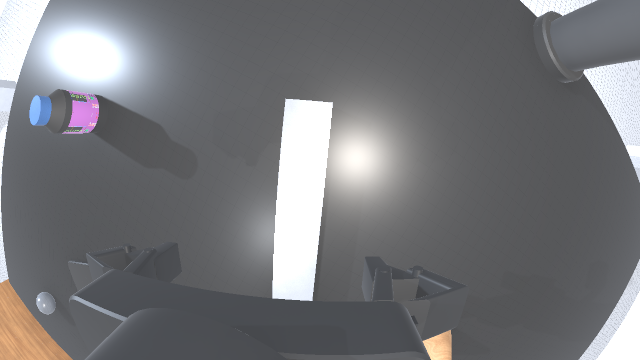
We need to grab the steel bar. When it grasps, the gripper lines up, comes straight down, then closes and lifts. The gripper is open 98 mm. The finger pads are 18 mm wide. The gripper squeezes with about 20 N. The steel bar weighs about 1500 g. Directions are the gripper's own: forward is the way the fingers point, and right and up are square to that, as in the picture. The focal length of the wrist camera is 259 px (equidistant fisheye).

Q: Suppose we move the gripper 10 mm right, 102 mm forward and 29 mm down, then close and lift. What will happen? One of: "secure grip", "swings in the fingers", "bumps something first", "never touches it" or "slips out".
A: secure grip

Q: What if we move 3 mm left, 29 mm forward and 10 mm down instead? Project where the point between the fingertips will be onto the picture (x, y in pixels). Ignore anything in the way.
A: (270, 260)

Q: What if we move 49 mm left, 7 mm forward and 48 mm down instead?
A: (198, 320)
